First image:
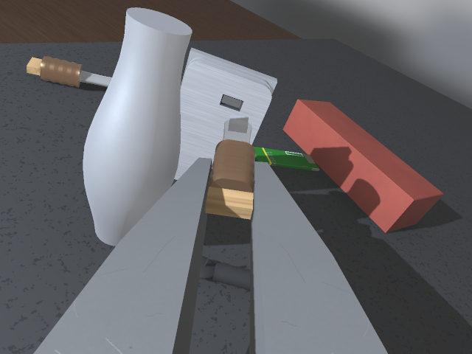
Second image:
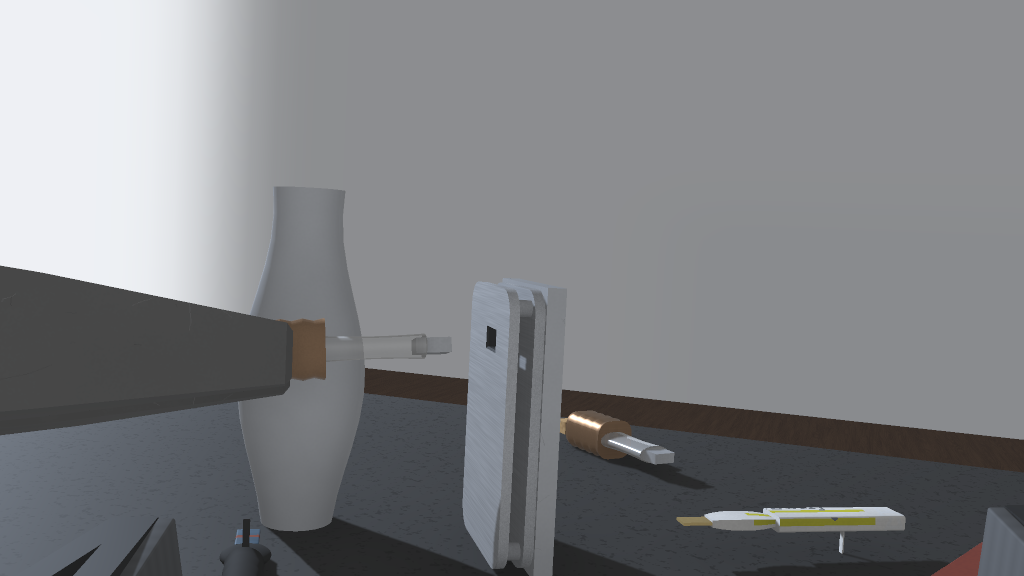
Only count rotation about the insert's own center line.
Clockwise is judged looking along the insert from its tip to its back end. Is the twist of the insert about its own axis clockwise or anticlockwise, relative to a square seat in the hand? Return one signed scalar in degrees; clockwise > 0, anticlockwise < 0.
-4
